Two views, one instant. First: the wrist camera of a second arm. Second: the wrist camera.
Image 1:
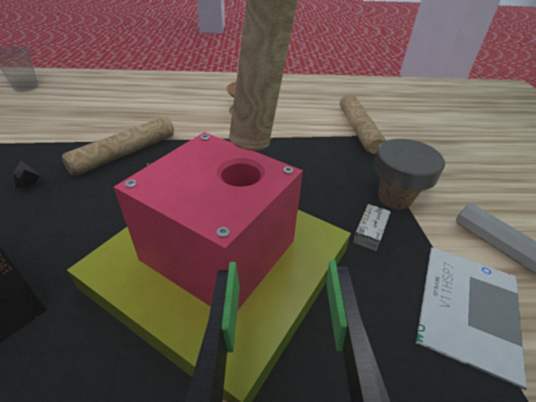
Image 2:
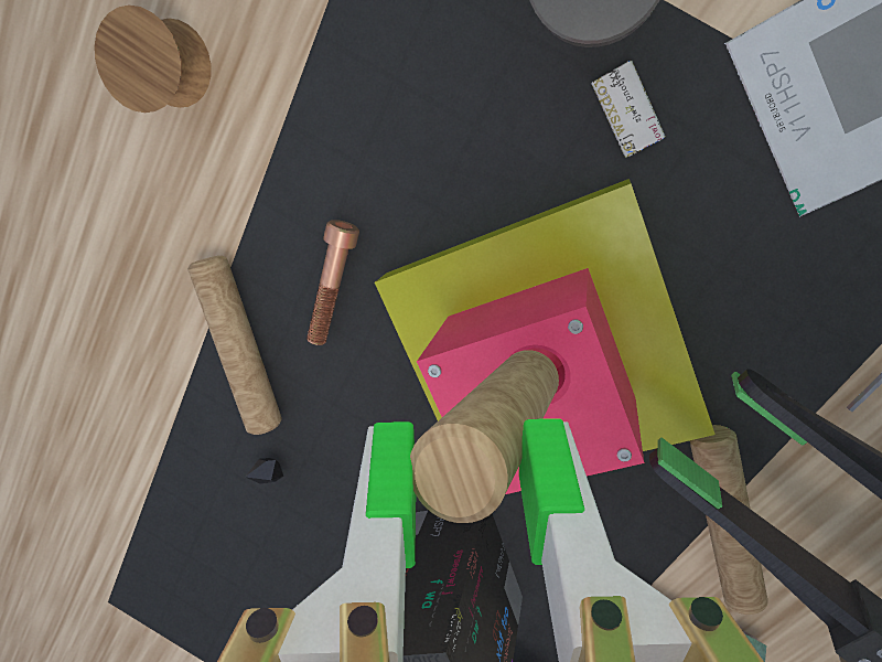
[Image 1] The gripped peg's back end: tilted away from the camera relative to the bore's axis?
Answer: yes
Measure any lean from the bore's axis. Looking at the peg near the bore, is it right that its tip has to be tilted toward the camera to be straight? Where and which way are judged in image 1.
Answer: No
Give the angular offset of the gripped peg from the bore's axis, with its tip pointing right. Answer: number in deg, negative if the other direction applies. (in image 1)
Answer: -9
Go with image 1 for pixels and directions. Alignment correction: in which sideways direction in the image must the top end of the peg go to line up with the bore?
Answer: Left
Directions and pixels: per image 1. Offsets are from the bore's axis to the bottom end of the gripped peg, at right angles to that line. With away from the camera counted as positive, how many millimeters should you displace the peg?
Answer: -3.8 mm
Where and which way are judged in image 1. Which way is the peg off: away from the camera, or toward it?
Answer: away
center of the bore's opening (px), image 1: (240, 171)
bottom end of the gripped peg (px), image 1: (248, 144)
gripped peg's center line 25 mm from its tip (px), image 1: (257, 91)
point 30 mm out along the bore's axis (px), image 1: (239, 116)
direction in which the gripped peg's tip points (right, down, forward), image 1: [-0.18, 0.84, 0.51]
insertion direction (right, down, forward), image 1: [-0.04, 0.75, 0.66]
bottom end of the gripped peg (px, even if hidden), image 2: (529, 378)
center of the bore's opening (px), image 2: (536, 376)
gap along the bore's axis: 13.6 mm
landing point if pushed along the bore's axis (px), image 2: (533, 362)
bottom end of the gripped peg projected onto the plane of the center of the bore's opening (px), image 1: (248, 167)
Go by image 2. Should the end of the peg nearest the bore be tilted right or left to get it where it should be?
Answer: left
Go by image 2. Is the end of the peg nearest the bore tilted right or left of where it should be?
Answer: right
